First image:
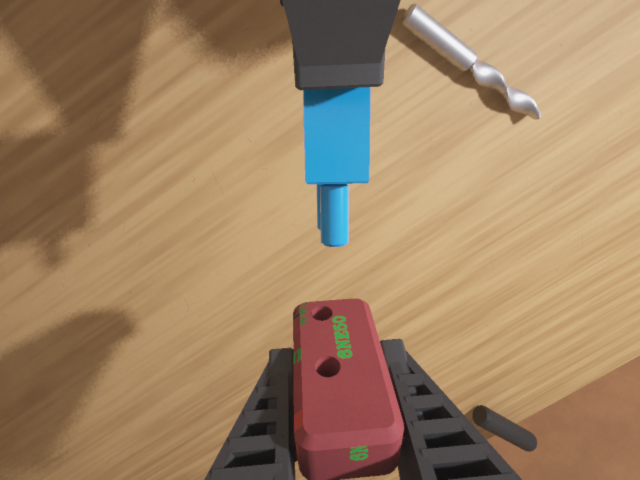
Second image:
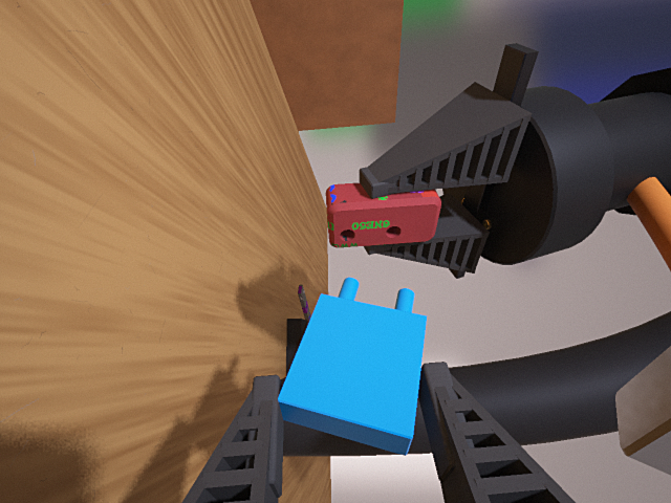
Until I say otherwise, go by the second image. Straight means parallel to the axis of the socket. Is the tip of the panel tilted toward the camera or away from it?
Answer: away
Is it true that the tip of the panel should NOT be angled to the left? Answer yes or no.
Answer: no
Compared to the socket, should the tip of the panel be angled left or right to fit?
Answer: Left.
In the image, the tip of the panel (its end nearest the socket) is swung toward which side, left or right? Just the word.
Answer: right
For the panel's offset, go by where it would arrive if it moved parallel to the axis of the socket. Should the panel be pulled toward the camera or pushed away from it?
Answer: pushed
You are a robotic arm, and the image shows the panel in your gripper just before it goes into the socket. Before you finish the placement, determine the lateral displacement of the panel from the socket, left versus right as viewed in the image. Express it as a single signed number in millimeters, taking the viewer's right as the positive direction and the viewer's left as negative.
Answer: -1 mm
